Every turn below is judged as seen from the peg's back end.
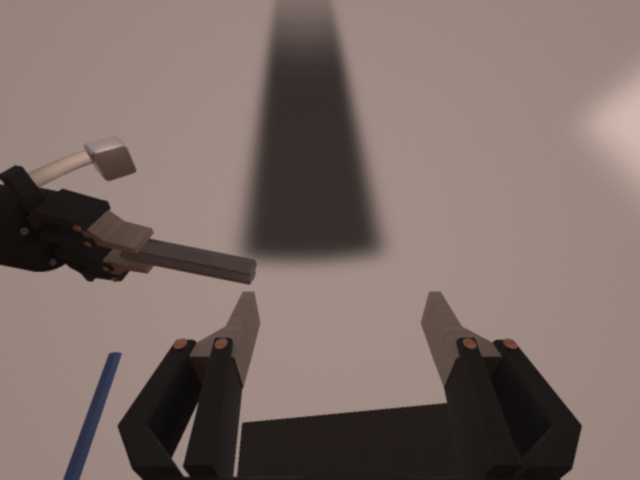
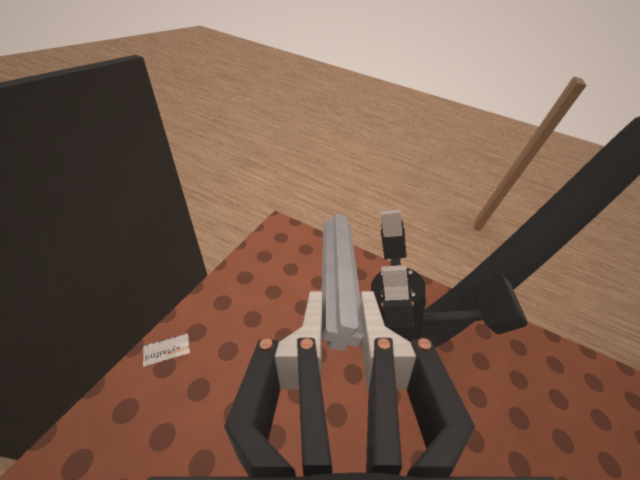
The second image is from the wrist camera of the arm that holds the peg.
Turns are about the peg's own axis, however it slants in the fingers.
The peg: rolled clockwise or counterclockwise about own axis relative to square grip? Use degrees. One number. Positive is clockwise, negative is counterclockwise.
+17
